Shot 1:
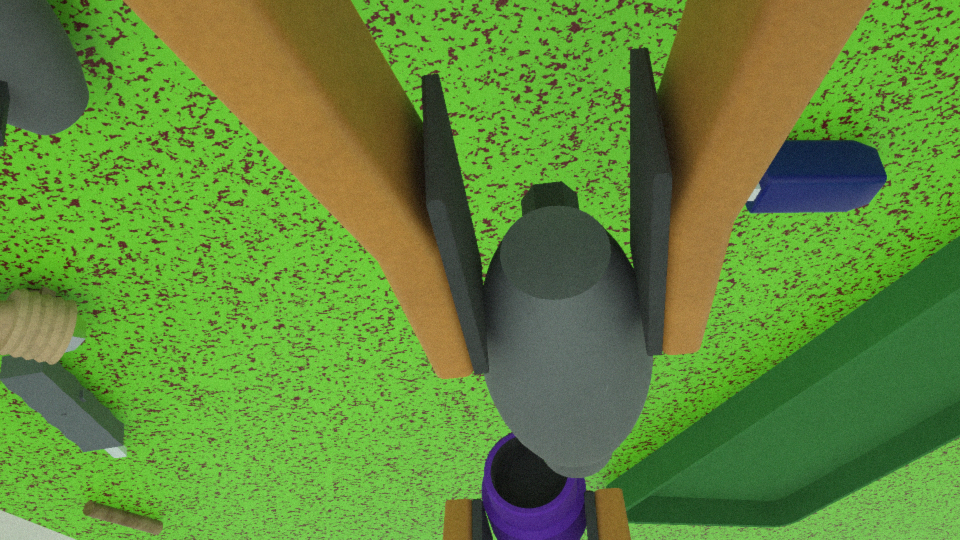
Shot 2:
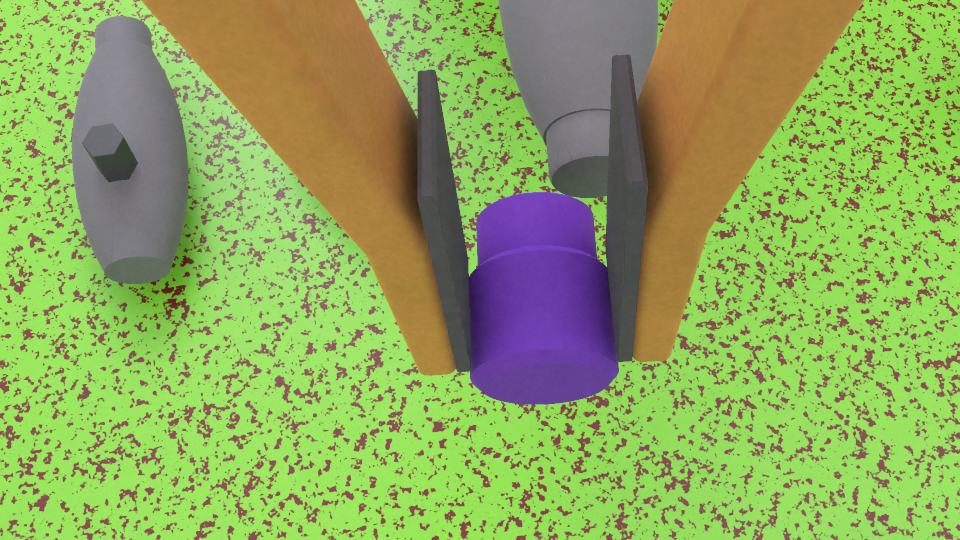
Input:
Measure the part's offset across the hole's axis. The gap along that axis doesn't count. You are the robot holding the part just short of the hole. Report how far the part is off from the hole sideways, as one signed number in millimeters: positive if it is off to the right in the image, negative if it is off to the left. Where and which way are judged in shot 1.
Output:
+9 mm
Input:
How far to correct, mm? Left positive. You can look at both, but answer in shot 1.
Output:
9 mm
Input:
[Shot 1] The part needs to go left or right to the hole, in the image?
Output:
Left
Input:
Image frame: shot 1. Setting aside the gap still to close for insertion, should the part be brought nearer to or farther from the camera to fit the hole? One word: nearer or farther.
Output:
nearer
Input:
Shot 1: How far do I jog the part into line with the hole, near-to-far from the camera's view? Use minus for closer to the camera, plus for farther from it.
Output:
-1 mm
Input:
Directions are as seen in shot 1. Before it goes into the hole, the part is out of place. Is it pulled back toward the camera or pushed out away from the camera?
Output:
Pushed out
